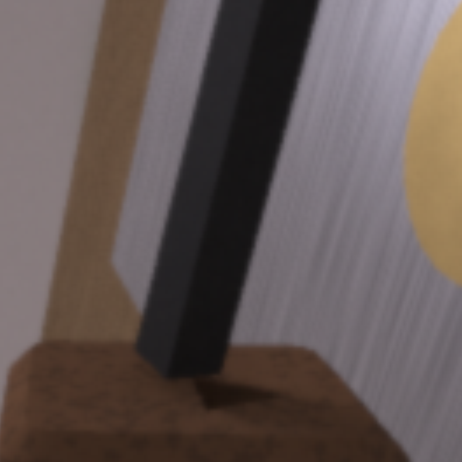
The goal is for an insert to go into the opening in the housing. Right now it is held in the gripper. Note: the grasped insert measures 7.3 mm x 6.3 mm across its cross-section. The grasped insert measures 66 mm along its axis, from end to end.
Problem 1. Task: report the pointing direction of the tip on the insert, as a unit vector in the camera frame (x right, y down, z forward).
[-0.22, 0.96, 0.19]
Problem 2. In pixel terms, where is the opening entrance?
(229, 392)
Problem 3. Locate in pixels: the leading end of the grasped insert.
(173, 367)
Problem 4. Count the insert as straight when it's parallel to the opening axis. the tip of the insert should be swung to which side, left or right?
right
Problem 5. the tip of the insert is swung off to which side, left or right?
left
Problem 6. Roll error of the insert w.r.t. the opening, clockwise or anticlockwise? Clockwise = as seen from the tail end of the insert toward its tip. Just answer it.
anticlockwise
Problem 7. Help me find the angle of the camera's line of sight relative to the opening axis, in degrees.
71°
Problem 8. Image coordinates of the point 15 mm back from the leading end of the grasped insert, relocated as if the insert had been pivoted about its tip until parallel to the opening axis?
(181, 178)
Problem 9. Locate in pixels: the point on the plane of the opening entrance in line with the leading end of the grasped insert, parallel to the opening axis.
(172, 379)
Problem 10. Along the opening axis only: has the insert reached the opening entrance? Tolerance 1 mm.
yes
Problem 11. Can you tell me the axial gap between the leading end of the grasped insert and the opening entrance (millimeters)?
1.0 mm
